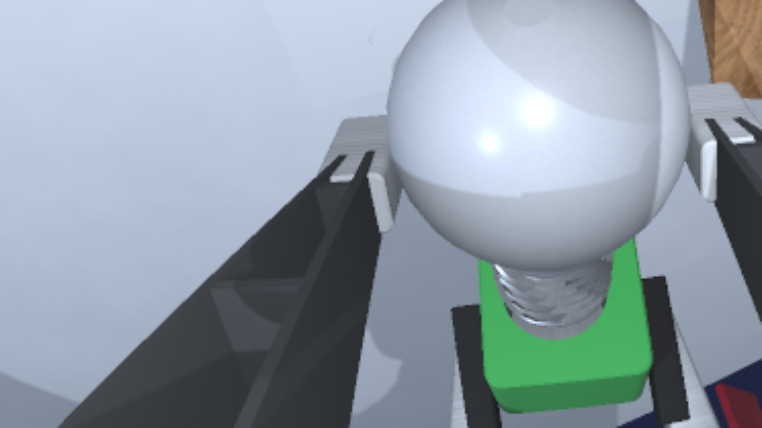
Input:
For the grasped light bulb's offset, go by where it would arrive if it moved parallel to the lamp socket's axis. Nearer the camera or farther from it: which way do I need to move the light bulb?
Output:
Farther from it.
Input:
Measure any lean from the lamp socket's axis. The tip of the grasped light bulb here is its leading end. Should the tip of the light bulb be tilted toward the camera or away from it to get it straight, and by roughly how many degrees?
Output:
Away from the camera, 5°
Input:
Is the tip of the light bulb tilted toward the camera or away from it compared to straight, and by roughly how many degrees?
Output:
Toward the camera, 5°
